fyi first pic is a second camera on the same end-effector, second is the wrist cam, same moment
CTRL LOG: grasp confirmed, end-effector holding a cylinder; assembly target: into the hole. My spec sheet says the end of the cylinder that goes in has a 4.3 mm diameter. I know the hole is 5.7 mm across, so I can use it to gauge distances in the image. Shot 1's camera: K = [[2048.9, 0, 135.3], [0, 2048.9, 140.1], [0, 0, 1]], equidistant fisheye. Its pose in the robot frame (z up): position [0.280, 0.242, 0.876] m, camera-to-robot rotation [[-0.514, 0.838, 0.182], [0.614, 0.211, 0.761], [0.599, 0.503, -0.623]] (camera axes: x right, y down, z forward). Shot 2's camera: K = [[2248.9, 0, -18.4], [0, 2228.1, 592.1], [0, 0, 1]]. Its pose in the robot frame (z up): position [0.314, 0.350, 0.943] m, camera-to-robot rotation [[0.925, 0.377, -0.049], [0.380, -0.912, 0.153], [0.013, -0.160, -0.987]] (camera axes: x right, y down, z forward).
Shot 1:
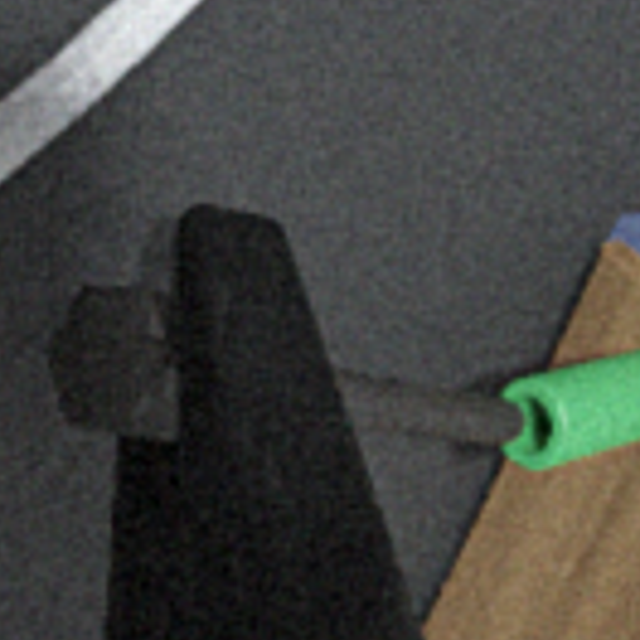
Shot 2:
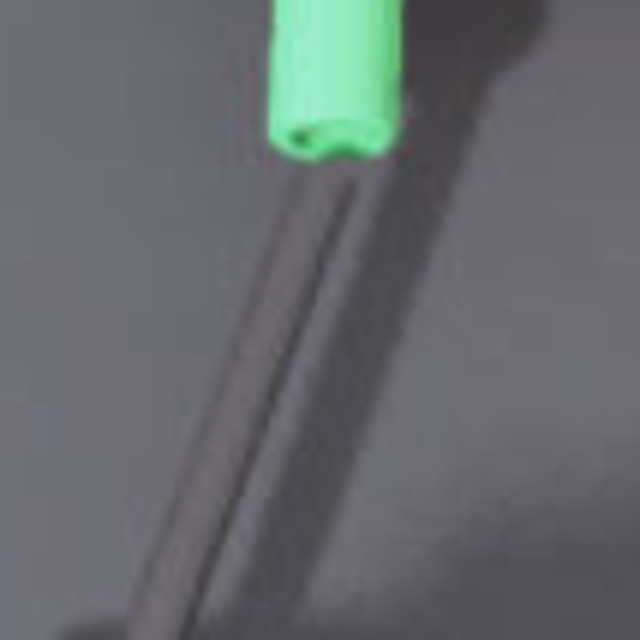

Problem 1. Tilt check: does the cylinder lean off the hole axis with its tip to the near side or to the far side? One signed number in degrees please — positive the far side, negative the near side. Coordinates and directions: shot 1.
13
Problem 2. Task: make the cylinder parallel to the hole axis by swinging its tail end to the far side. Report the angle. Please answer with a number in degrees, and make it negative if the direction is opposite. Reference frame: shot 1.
13
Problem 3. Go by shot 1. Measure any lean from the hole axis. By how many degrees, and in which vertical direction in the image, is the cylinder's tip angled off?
11° down
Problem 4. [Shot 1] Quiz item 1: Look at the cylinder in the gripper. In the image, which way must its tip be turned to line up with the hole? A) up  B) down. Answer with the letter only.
A
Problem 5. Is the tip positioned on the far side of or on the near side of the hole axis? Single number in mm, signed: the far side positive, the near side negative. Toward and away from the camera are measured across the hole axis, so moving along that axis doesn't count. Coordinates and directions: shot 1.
0.7
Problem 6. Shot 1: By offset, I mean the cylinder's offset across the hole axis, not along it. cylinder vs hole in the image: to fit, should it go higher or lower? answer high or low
low
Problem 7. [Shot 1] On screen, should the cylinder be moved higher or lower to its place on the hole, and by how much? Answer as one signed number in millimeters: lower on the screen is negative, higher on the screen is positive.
-0.9 mm
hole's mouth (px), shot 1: (528,424)
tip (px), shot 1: (504,421)
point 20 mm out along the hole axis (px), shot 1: (386,463)
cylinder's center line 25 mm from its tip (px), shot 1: (360,399)
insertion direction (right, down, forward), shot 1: [0.74, -0.06, 0.66]
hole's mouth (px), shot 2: (332,140)
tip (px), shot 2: (327,178)
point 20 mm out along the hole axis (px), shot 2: (319,420)
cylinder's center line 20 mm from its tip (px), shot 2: (229,438)
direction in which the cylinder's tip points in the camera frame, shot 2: [0.36, -0.92, 0.16]
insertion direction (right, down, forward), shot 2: [0.07, -0.98, 0.16]
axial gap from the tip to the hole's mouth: 2.4 mm
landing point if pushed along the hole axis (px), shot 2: (328,145)
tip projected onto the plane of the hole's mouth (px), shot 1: (520,417)
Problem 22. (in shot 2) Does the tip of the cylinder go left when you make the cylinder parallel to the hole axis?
yes
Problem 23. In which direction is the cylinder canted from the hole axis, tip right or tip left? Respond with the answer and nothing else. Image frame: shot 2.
right
